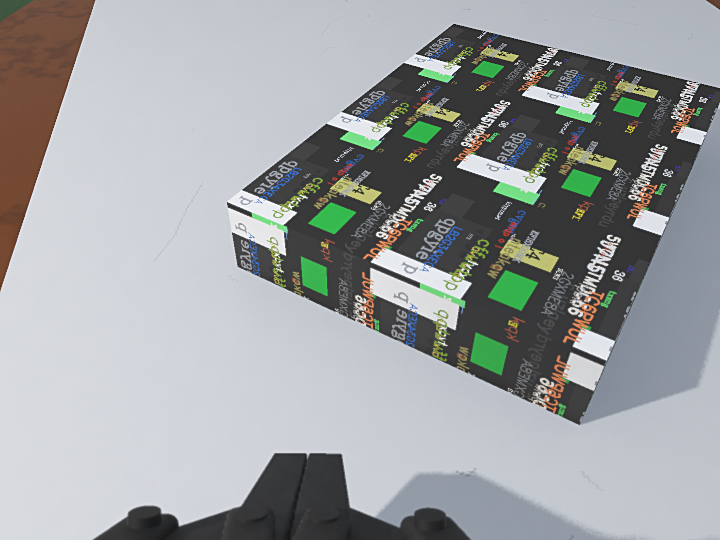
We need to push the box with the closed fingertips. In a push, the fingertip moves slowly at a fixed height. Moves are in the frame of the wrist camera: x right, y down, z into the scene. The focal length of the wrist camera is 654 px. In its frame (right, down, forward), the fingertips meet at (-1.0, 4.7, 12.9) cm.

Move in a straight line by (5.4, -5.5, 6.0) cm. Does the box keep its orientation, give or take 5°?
No.
